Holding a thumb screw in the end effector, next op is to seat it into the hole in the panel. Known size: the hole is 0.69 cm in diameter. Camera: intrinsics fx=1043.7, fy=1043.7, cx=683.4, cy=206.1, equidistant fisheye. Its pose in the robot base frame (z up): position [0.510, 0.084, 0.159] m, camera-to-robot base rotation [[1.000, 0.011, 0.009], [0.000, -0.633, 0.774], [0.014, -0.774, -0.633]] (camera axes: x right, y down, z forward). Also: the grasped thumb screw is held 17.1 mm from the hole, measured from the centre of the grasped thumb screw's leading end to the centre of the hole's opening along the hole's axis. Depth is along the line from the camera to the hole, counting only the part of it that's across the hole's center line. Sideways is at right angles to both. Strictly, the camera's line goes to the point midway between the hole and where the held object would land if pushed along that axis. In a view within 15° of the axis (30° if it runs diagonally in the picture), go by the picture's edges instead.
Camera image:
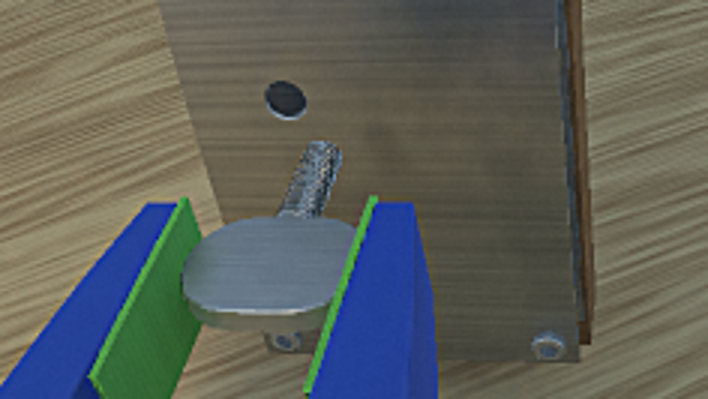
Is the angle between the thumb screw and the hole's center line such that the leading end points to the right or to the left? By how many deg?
0 deg
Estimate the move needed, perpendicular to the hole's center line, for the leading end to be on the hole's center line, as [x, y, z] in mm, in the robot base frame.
[-12.0, 0.0, -1.5]
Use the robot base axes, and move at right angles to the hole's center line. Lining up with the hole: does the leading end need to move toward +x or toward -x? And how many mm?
12 mm -x
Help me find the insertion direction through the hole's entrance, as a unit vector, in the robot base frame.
[0.00, 1.00, 0.00]
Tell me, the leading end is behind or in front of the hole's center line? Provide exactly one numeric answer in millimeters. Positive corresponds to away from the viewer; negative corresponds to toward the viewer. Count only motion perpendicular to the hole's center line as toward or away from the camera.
-8
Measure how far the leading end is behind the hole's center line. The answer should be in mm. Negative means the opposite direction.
-8
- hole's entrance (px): x=285, y=100
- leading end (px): x=324, y=155
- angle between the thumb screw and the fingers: 0 deg
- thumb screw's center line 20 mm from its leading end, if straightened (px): x=285, y=246
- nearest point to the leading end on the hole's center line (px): x=252, y=164
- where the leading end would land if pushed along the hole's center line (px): x=353, y=91
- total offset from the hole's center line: 12 mm
